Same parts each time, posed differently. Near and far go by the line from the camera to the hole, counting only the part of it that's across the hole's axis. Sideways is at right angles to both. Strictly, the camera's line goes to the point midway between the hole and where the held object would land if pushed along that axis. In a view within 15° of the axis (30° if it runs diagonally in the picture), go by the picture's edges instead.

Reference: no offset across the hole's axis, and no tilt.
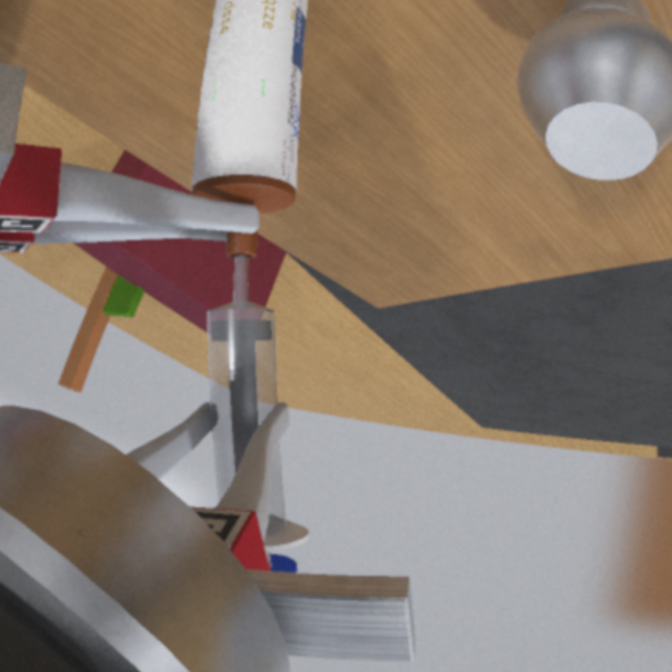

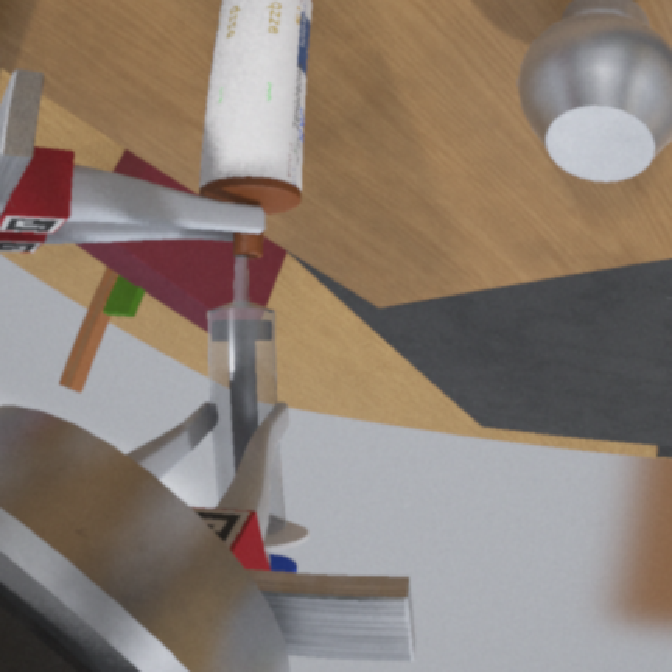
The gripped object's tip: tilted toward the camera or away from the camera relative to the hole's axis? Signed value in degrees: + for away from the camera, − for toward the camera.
0

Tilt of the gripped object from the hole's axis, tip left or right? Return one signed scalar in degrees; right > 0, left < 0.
0

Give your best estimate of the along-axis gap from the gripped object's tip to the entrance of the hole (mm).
0.7
